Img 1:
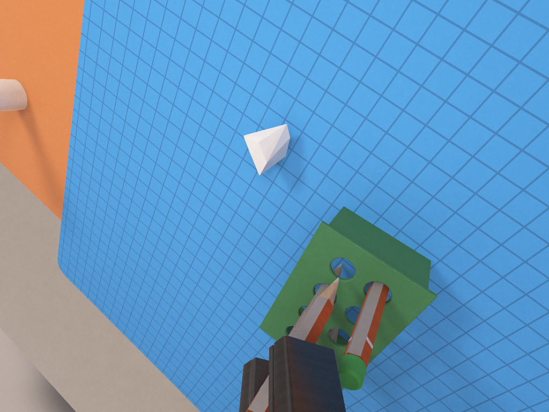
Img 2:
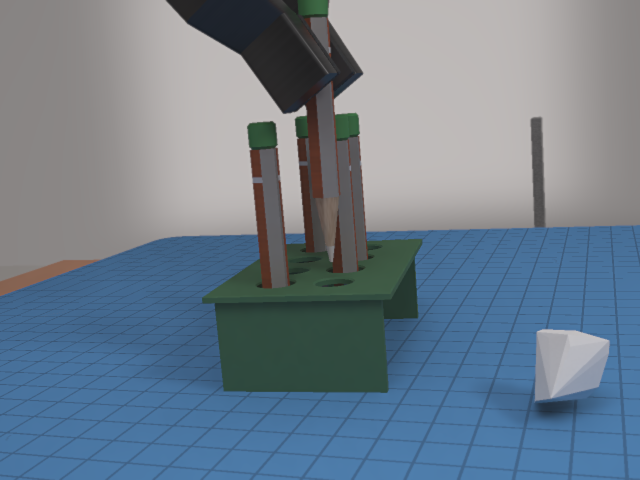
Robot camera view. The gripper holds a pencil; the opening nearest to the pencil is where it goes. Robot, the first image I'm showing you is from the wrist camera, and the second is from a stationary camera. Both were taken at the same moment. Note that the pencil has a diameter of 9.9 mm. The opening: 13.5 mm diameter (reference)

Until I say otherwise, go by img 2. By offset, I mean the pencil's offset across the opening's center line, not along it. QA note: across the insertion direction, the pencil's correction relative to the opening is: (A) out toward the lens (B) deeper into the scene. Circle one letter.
A
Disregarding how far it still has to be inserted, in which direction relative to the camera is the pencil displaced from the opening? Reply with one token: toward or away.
away
